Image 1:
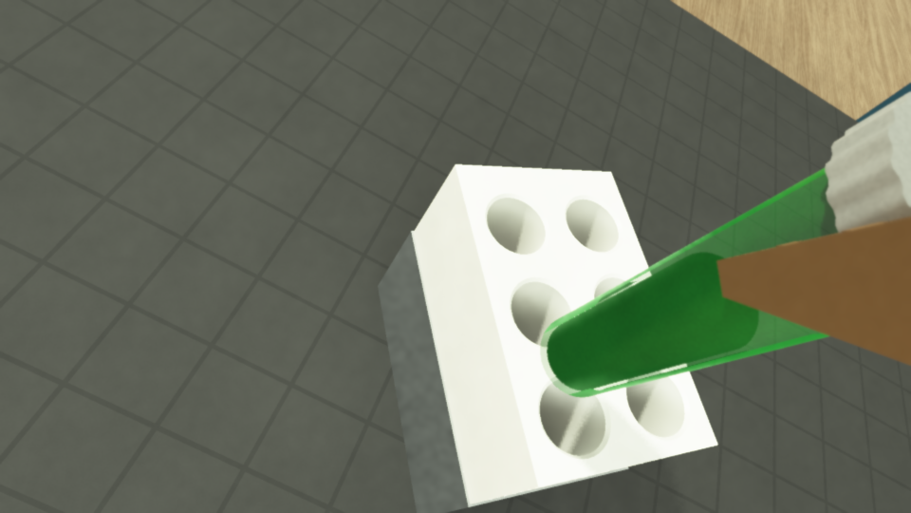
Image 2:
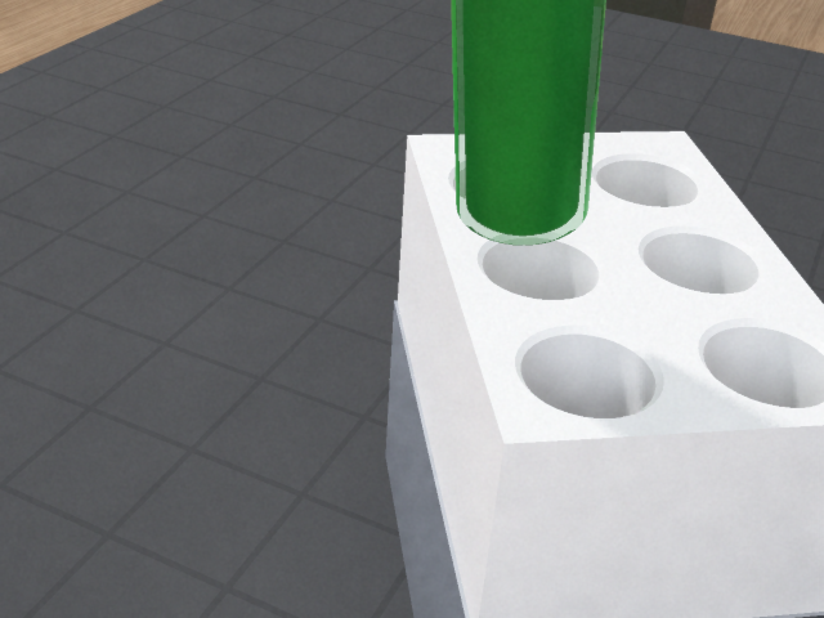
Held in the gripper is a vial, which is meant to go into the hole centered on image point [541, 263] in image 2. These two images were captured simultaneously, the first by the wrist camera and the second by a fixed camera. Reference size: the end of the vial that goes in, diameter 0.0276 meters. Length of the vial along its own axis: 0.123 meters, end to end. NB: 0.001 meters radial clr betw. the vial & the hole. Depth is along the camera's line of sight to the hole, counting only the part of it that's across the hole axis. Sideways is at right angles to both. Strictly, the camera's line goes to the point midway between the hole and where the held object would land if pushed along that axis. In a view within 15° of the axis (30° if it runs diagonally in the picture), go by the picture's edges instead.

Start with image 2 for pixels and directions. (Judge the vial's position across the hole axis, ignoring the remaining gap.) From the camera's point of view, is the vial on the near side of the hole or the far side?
The near side.
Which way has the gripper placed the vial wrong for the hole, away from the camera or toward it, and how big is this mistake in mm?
Toward the camera, 31.3 mm.
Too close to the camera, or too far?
Too close.
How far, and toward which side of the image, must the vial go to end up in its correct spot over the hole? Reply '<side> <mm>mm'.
right 6.2mm
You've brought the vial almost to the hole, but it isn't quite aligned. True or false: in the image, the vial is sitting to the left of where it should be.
True
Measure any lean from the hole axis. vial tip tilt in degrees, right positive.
5
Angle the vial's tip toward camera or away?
toward
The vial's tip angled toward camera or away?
away
